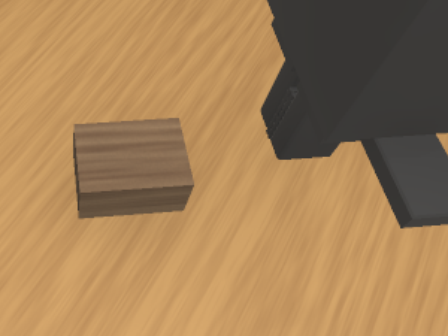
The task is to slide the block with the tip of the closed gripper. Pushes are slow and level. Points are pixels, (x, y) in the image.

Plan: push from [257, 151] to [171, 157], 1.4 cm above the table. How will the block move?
It slides along with almost no turn.
